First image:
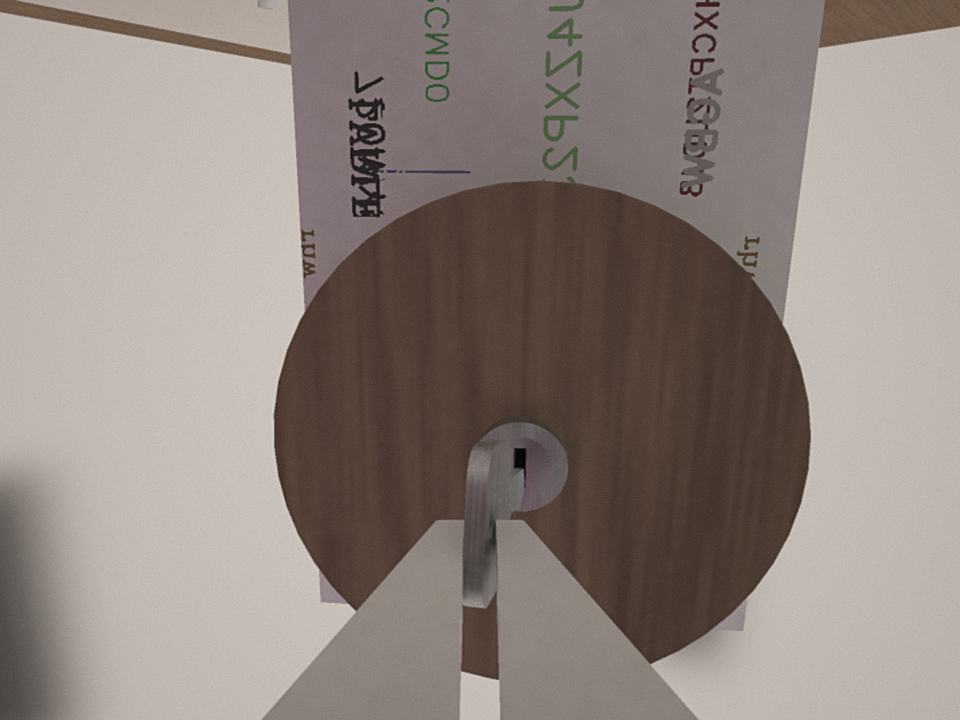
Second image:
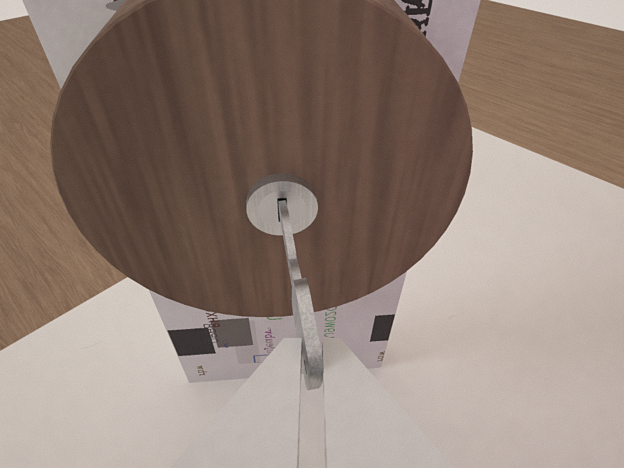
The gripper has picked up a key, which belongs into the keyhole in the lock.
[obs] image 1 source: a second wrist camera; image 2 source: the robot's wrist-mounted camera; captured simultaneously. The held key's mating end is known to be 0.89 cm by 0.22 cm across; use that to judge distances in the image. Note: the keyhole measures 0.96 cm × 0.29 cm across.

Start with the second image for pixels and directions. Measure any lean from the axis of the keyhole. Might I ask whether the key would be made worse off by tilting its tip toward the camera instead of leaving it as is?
Yes

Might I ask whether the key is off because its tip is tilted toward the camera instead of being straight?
Yes

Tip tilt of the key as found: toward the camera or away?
As found, the tip is tilted 18° toward the camera.

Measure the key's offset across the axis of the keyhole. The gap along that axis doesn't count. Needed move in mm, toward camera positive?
-4.0 mm

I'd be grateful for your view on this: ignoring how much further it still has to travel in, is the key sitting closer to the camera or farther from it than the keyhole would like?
closer

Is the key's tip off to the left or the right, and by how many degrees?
The left, 6°
